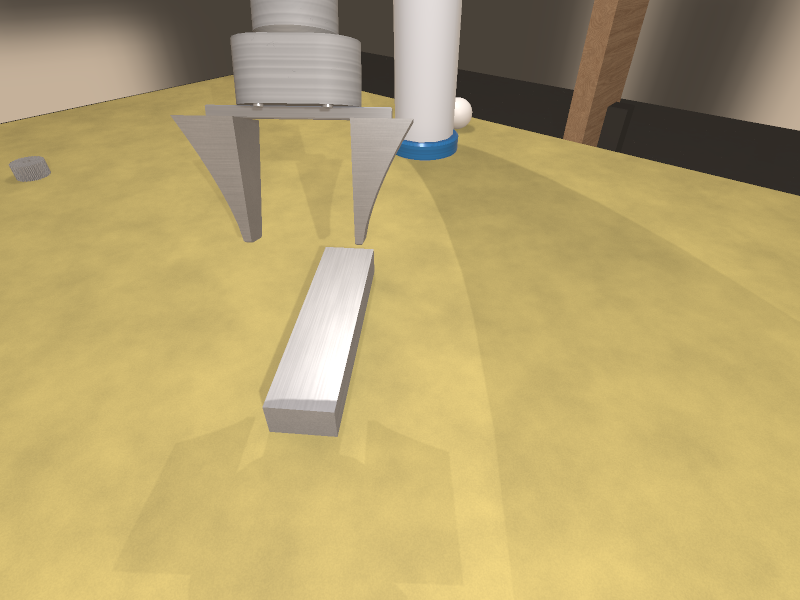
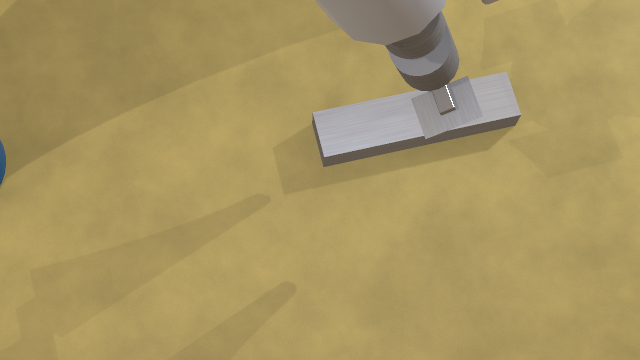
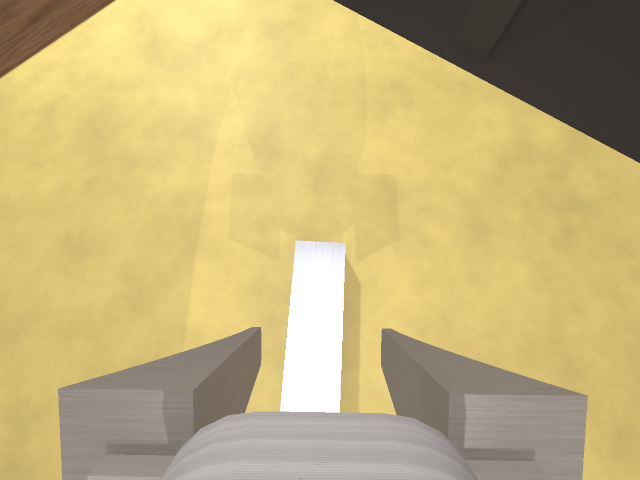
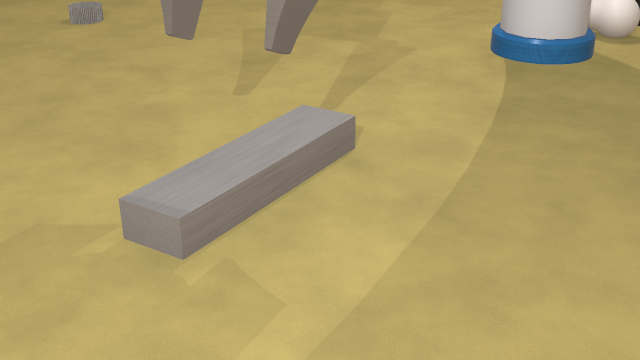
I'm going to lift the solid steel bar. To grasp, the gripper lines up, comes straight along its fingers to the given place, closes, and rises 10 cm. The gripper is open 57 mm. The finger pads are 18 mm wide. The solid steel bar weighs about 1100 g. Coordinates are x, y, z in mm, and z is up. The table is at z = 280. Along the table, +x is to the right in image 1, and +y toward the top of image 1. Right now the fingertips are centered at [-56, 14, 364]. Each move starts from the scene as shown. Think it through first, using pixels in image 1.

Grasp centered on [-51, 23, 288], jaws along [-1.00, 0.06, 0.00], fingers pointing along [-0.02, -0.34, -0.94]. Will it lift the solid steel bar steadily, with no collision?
Open fingertips: [289, 326] and [371, 330]
Their height above the table: 8 mm
Way in: clear.
The fingers overlap it by 18 mm from their tips.
Width at the pads: 39 mm
Once gripped, the pads press on it head-on.
Weight: about 1100 g
Center of mass: [330, 324]
The pads can hold that.
Answer: Yes

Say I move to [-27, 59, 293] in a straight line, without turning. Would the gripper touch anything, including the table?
Path of the gripper's tip: [307, 241] to [366, 290]
Height above the table: 84 mm to 13 mm
After 75 mm, a finger hits the solid steel bar at [321, 281].
Answer: Yes

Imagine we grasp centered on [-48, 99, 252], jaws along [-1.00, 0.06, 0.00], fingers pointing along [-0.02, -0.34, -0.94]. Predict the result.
Open fingertips: [315, 298] and [380, 301]
Their height above the table: -28 mm
Way in: a finger hits the table at [381, 264].
Answer: A finger hits the table on the way in.

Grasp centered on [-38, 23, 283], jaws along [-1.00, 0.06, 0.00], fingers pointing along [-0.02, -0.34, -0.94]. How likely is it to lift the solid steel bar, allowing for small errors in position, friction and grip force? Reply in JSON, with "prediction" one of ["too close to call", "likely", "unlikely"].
Open fingertips: [308, 333] and [389, 336]
Their height above the table: 3 mm
Way in: a finger hits the solid steel bar at [305, 299].
Answer: {"prediction": "unlikely"}

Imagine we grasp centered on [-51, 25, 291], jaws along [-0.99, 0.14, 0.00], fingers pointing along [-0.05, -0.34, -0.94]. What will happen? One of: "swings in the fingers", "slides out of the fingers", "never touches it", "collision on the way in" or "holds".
Open fingertips: [289, 319] and [370, 327]
Their height above the table: 11 mm
Way in: clear.
The fingers overlap it by 15 mm from their tips.
Width at the pads: 39 mm
Once gripped, the pads press on it head-on.
Weight: about 1100 g
Center of mass: [330, 324]
The pads can hold that.
Answer: holds
